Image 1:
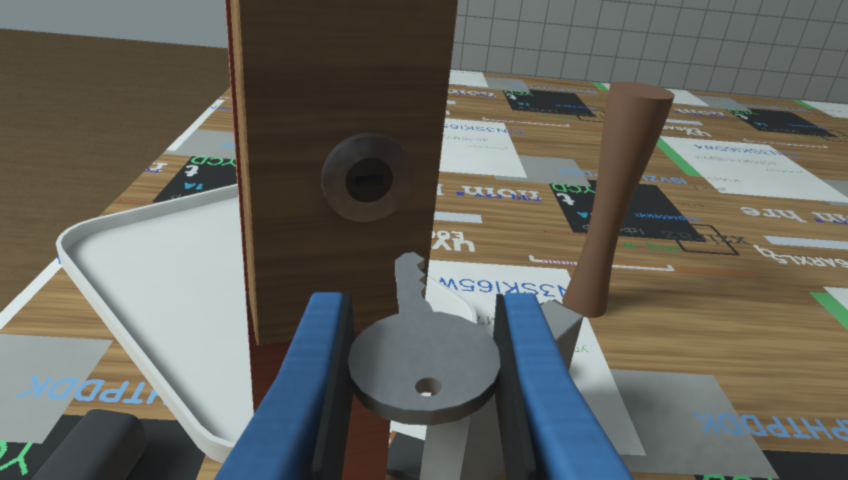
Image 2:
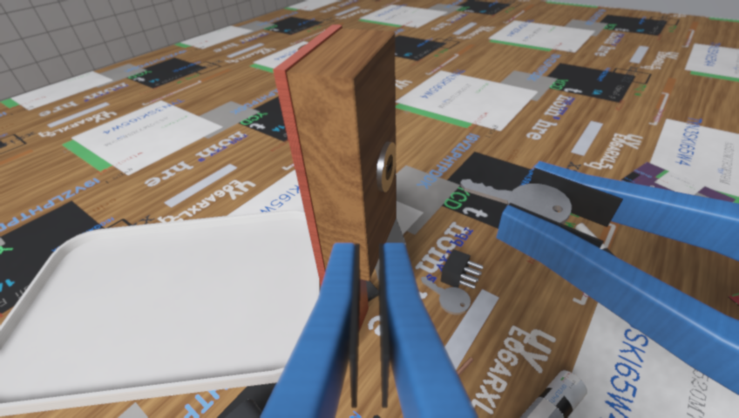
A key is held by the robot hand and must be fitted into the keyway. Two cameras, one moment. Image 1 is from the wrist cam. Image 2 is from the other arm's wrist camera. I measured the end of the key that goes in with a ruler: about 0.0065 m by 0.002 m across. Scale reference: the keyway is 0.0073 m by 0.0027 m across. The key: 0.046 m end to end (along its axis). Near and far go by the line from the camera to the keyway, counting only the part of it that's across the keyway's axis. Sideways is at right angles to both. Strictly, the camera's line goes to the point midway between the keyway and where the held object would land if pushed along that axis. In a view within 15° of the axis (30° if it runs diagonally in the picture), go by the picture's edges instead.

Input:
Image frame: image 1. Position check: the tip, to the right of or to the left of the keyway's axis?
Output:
left

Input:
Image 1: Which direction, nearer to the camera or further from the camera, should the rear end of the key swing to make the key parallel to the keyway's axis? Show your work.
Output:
Tip at (409, 256)
30 mm back along its center line: (422, 346)
If it were straight, that would be at (463, 346)
The difference has a component of 17.7 px nearer to the camera
At about 4.22 px/mm, that's 17.7 / 4.22 = 4.2 mm
Its rear end leans asin(4.2 / 30) = 8° that way, so its tip points further from the camera
Answer: further

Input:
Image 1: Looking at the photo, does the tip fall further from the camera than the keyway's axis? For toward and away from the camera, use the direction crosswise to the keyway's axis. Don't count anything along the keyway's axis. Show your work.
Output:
Image 1: tip at (409, 256), keyway at (369, 180)
Image 2: tip at (461, 182), keyway at (389, 167)
Let g be the gap along the axis, d the offset away from image 1's camera, and s the offset to the right in image 1
s ≈ -1.3 mm
In image 1 it looks 18.1 mm out along the axis: 0.47 g + 0.88 d + 0.01 s = 18.1
In image 2 it looks 33.5 mm out along the axis: 0.97 g + 0.23 d + 0.1 s = 33.5
Solving: g = 34.1 mm, d = 2.4 mm
Answer: yes

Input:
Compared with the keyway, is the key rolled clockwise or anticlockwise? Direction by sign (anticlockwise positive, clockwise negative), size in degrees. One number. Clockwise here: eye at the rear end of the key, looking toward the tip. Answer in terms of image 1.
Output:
+6
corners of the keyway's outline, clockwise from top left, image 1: (355, 176), (383, 174), (382, 184), (355, 186)
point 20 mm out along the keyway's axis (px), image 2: (430, 173)
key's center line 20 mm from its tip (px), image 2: (504, 195)
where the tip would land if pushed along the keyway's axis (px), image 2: (389, 171)
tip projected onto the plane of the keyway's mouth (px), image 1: (369, 189)
